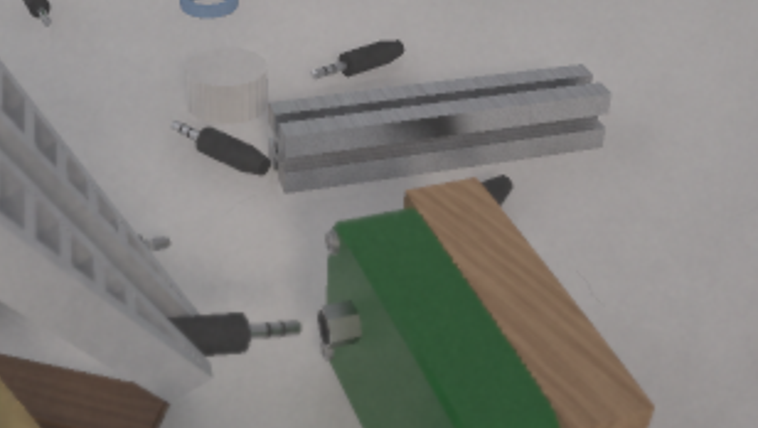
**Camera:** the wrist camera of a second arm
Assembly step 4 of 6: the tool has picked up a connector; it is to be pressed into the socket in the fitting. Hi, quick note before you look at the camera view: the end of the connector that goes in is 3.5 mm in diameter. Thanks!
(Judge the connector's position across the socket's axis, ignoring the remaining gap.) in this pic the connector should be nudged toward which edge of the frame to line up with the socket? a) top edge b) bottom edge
b

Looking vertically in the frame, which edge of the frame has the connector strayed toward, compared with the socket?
The top edge

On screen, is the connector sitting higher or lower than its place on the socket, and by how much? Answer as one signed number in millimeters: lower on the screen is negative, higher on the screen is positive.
+1.2 mm

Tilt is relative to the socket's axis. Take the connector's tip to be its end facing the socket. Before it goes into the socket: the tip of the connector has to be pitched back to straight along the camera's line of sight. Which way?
Toward the lens

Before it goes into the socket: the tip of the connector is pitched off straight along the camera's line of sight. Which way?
Away from the lens

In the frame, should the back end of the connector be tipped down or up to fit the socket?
down
